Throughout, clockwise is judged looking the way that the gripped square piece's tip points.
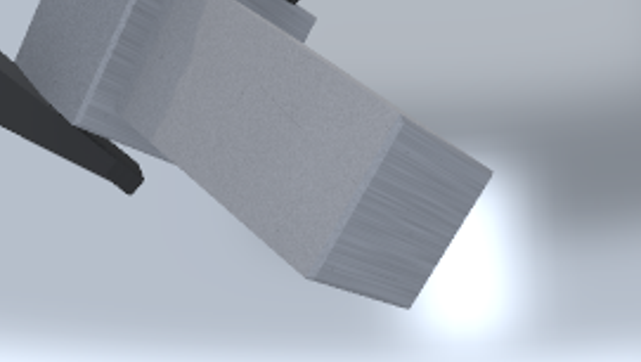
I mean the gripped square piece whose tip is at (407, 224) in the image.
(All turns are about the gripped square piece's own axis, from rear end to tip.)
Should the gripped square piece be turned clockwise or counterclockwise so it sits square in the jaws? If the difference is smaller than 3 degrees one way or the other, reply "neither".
Counterclockwise
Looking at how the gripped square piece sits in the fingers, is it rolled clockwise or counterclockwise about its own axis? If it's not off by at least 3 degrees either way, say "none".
Clockwise
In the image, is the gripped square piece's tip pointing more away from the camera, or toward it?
Toward
